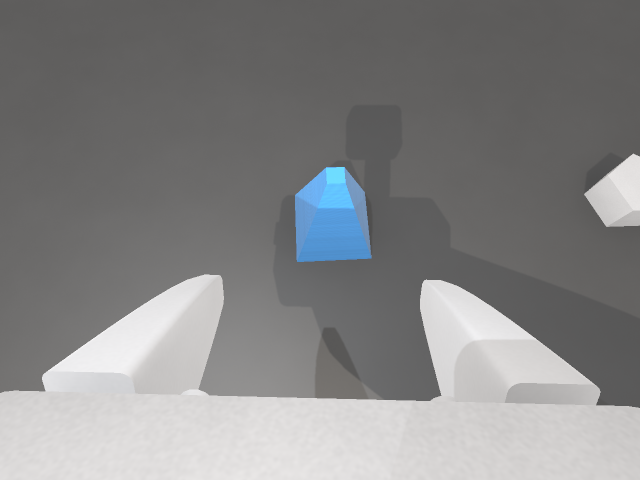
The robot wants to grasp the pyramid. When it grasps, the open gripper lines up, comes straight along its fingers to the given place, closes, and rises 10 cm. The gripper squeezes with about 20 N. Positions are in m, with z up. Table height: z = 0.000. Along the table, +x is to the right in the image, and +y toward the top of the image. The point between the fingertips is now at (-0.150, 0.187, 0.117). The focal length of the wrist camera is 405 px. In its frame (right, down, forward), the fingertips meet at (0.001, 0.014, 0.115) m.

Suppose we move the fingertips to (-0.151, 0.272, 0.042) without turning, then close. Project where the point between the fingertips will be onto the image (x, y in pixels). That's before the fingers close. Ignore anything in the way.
(319, 171)

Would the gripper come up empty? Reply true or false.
false
